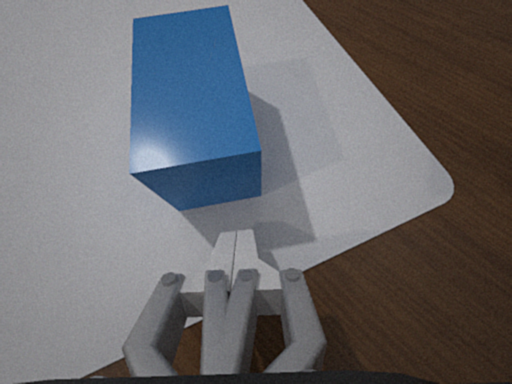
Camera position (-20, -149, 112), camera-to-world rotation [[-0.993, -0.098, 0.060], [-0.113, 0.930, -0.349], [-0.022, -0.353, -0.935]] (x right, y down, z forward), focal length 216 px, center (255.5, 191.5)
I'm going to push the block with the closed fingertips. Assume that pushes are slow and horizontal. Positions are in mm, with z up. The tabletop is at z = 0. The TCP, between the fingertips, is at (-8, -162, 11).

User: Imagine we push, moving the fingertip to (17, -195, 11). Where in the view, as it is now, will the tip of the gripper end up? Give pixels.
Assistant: (200, 172)

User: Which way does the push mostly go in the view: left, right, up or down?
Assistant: up

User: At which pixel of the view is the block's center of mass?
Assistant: (202, 114)

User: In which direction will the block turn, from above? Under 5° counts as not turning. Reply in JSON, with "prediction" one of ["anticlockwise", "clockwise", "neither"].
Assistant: {"prediction": "clockwise"}

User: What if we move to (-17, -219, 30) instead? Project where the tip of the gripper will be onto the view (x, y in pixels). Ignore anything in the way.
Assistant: (270, 114)
